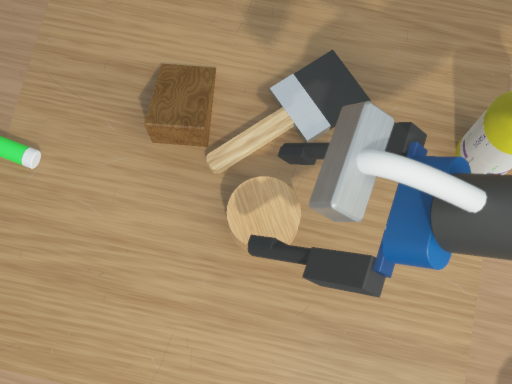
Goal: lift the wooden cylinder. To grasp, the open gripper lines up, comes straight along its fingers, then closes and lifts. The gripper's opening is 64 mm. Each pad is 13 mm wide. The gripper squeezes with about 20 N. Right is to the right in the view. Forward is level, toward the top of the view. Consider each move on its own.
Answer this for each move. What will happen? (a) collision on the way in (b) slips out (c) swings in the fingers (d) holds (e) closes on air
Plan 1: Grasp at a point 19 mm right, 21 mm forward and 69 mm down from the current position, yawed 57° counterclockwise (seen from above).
b
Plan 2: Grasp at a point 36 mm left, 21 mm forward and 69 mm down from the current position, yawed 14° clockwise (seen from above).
b
